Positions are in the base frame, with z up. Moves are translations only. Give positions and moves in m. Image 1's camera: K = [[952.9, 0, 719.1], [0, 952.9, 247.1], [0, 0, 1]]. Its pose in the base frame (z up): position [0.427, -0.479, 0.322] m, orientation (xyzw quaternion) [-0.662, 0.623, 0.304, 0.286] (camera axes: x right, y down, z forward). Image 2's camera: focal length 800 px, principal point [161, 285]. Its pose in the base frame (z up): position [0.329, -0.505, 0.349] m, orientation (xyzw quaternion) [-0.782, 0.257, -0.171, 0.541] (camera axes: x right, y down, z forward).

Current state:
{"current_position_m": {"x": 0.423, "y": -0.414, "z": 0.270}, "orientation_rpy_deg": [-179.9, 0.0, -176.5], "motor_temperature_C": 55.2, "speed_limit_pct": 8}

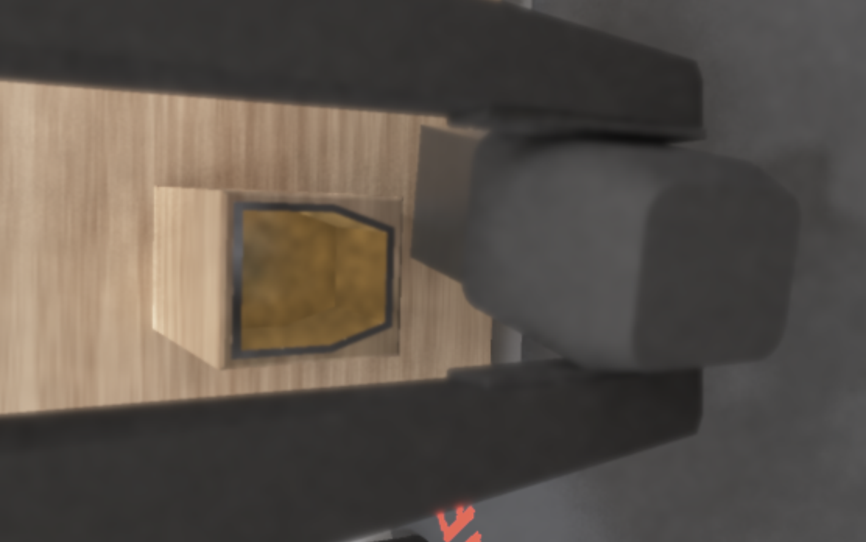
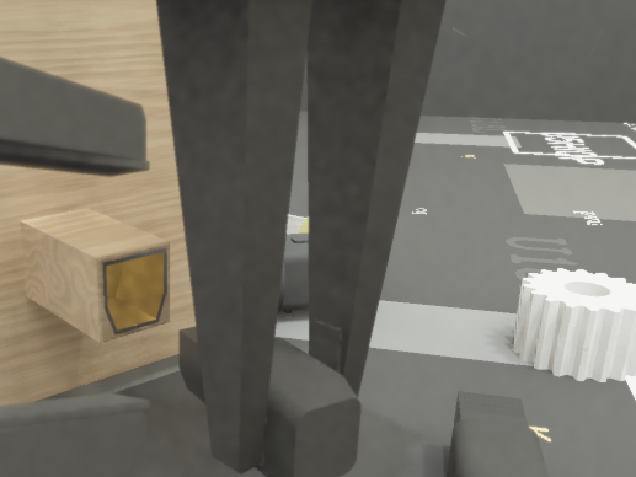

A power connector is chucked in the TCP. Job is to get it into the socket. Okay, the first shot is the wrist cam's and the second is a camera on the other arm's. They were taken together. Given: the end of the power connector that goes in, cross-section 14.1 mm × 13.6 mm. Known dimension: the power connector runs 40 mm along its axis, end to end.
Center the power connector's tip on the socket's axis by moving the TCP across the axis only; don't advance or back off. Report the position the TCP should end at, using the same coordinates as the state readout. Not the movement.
{"x": 0.413, "y": -0.414, "z": 0.283}
